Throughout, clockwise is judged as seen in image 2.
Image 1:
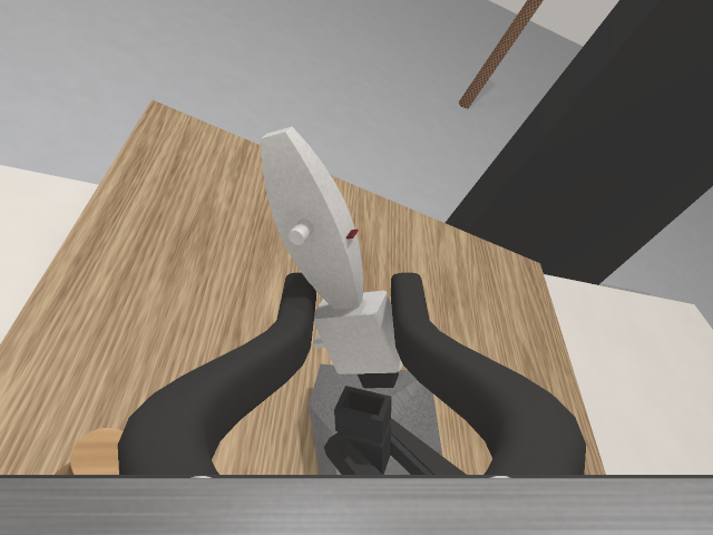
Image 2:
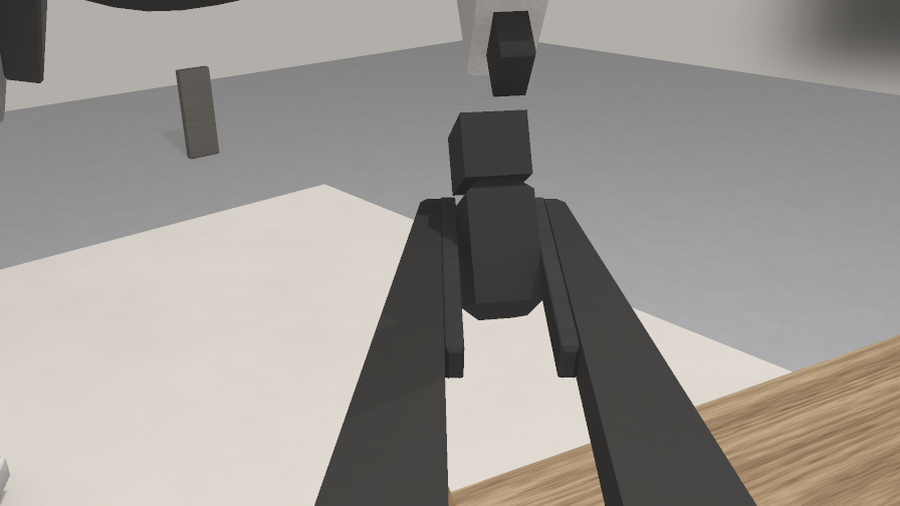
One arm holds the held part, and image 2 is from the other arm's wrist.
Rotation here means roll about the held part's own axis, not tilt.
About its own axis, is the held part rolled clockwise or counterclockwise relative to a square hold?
counterclockwise
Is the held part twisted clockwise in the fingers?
no
